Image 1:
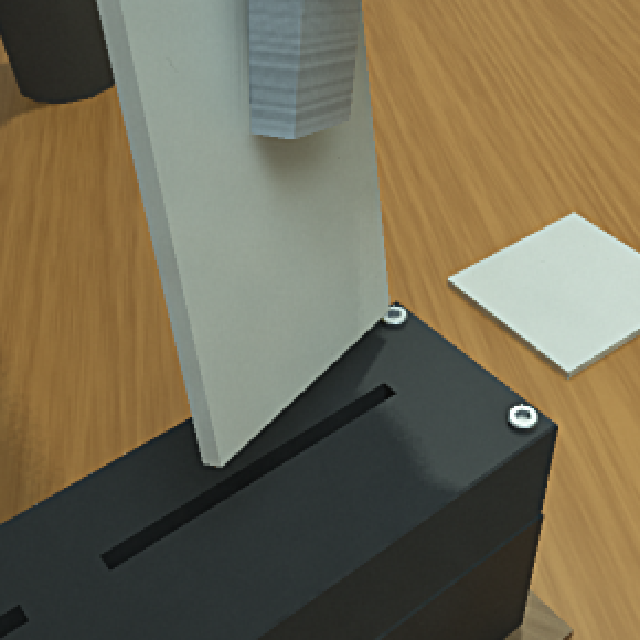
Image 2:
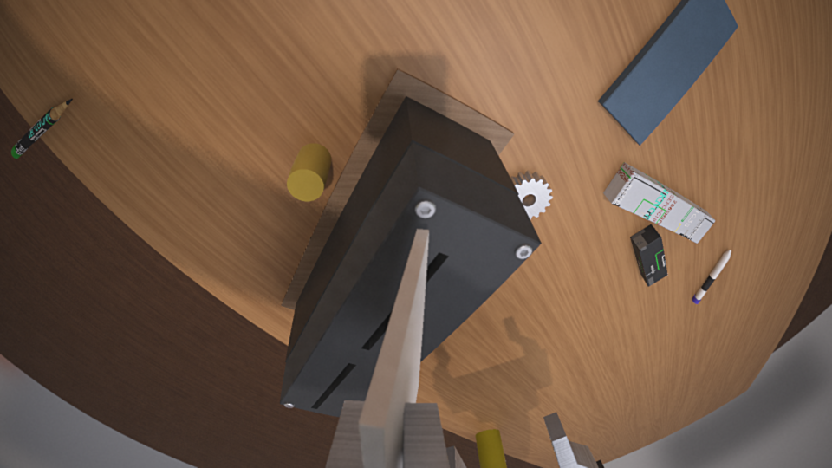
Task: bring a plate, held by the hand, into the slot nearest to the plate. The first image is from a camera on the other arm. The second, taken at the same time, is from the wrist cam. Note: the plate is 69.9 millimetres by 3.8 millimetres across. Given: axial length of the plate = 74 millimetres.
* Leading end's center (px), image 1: (311, 375)
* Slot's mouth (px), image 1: (258, 468)
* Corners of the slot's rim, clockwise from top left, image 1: (99, 555), (384, 382), (396, 393), (109, 570)
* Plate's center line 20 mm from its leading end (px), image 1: (297, 280)
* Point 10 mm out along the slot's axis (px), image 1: (252, 437)
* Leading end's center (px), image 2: (418, 318)
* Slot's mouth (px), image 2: (398, 309)
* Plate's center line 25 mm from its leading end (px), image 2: (408, 366)
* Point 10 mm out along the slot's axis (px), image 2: (399, 328)
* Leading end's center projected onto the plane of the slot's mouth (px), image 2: (415, 285)
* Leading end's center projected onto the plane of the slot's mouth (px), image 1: (317, 427)

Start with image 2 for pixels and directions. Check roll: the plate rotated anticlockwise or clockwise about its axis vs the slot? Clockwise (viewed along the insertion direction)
Anticlockwise

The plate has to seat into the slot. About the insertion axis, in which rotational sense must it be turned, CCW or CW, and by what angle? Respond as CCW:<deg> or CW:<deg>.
CW:28

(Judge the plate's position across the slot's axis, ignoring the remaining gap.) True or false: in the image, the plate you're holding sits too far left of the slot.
False

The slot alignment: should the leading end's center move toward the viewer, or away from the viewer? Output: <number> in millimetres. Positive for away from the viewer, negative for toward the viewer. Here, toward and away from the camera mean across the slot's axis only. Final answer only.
14.2

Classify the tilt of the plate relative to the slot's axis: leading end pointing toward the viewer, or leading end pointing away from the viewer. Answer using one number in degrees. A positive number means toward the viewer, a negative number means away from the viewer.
-17

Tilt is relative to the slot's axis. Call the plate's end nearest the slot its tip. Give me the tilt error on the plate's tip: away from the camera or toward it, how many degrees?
Away from the camera, 17°

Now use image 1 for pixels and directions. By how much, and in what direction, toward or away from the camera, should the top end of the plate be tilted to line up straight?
20° toward the camera
